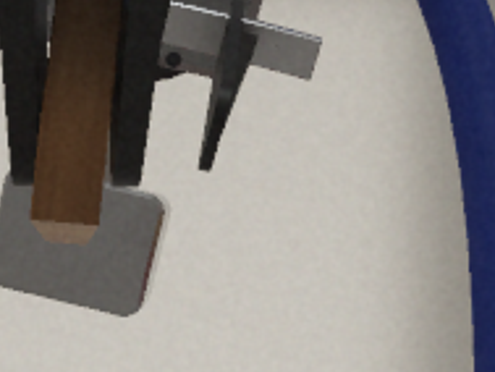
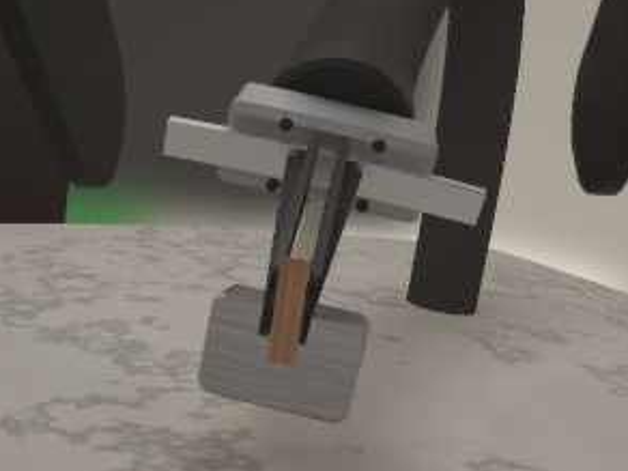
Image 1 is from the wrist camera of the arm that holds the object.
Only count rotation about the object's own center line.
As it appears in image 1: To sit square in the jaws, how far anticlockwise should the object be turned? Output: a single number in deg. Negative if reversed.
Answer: 5
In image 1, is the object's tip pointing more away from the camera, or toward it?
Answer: Away
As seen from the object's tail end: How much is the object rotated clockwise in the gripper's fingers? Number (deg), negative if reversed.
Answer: 5
